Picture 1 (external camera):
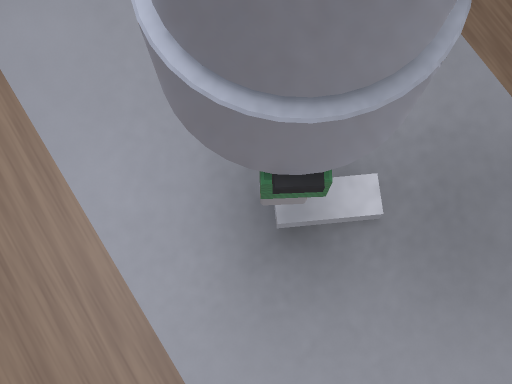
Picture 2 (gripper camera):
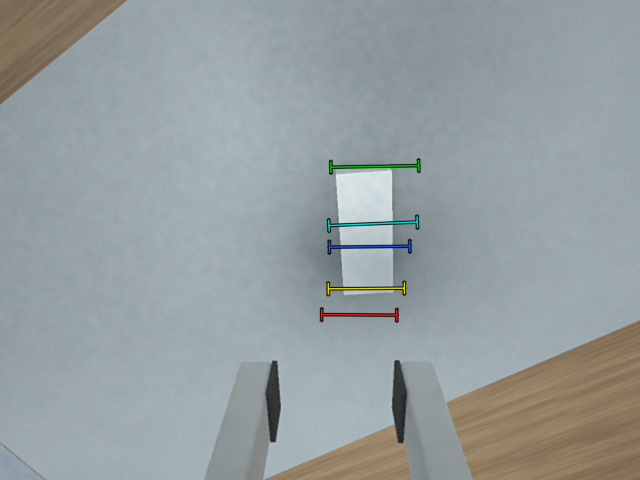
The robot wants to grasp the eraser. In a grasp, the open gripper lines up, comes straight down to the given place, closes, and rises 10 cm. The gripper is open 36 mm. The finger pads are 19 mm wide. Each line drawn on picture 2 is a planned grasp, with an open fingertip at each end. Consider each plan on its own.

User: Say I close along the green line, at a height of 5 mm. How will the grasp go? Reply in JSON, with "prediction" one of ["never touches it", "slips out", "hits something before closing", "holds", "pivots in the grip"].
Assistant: {"prediction": "holds"}

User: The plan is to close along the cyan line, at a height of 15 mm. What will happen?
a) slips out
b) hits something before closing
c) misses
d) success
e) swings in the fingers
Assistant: c

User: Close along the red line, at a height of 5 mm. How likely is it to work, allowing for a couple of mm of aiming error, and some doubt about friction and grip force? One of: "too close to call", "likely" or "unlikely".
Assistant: unlikely
